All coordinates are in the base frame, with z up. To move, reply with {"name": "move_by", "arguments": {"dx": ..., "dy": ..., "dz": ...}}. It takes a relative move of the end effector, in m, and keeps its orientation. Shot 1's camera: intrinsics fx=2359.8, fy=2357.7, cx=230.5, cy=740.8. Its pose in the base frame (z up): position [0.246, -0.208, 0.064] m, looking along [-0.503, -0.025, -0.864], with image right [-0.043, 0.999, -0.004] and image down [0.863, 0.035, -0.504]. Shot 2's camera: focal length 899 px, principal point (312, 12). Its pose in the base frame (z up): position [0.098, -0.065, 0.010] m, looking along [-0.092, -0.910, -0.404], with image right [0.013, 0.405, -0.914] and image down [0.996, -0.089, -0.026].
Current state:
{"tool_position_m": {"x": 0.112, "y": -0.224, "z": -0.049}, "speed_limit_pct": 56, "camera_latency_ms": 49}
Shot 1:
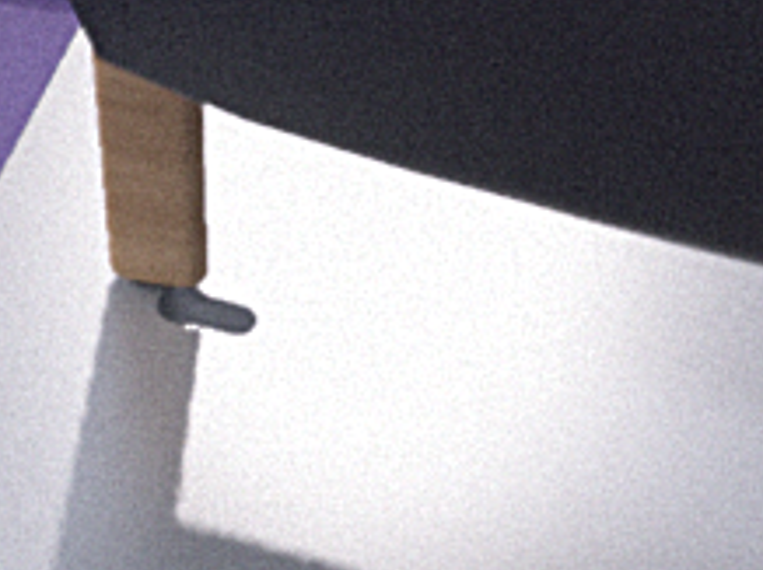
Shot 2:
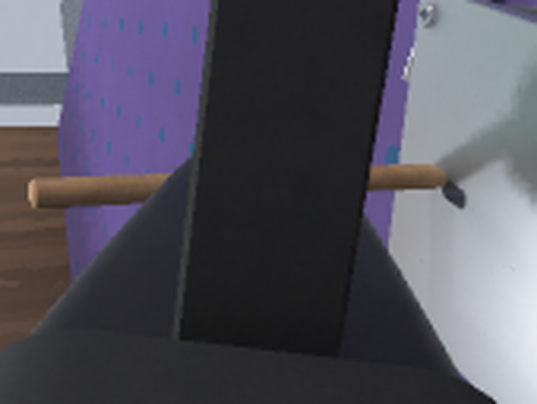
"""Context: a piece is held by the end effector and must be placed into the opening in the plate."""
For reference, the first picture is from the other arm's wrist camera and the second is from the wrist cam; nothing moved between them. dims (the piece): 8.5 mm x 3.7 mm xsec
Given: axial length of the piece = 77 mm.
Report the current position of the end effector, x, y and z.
{"x": 0.112, "y": -0.224, "z": -0.049}

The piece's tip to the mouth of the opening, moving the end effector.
{"name": "move_by", "arguments": {"dx": 0.003, "dy": 0.004, "dz": -0.001}}
